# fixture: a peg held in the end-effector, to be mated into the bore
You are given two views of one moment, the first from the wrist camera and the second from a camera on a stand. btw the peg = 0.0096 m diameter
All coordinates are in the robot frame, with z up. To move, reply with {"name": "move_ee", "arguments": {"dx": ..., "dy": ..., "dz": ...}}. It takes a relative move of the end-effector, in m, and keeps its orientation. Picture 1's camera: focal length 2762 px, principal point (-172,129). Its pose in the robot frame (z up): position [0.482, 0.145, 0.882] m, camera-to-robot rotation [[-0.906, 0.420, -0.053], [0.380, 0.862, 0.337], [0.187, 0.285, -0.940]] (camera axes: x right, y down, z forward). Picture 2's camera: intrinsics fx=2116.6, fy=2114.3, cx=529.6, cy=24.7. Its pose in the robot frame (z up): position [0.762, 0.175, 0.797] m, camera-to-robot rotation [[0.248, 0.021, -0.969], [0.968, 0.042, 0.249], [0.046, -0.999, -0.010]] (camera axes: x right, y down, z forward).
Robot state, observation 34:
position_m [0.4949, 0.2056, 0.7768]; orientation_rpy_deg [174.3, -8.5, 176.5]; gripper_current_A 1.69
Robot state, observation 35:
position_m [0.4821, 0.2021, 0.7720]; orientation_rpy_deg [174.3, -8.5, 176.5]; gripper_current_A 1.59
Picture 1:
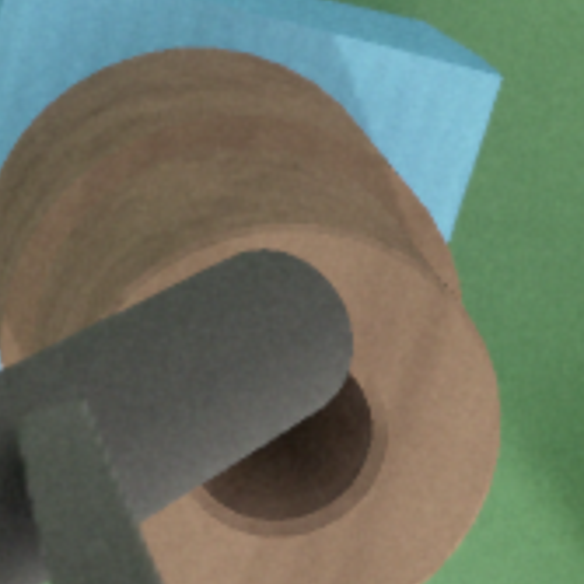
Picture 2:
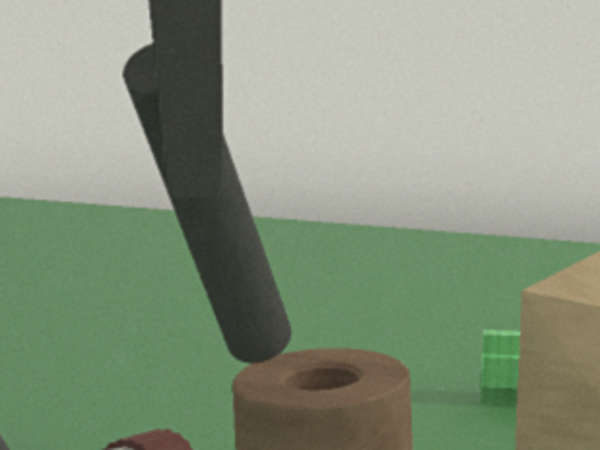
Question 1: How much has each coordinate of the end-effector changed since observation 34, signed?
[-0.0128, -0.0035, -0.0048]
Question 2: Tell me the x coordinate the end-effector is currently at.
0.4821
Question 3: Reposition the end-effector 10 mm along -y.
{"name": "move_ee", "arguments": {"dx": 0.0000, "dy": -0.0100, "dz": 0.0000}}
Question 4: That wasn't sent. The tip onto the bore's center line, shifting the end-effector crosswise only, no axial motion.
{"name": "move_ee", "arguments": {"dx": 0.0015, "dy": 0.0085, "dz": 0.0007}}
